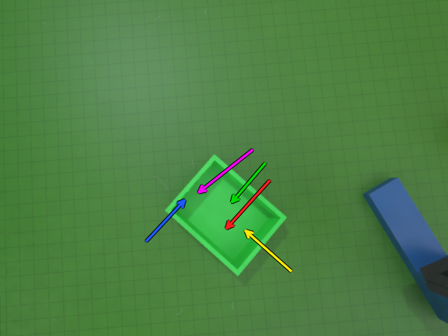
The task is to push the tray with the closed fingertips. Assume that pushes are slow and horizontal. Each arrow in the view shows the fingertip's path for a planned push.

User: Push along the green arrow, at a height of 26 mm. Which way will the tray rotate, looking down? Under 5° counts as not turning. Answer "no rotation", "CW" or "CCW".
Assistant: no rotation
